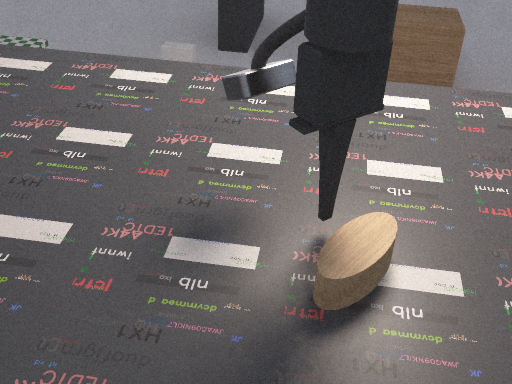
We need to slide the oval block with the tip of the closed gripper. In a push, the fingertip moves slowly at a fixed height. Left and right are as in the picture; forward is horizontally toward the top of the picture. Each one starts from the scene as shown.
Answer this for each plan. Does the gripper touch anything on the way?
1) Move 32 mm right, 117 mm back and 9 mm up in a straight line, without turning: Yes.
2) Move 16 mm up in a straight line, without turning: No.
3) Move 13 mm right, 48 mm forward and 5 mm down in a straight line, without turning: No.
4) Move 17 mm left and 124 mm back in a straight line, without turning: Yes.
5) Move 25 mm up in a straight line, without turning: No.
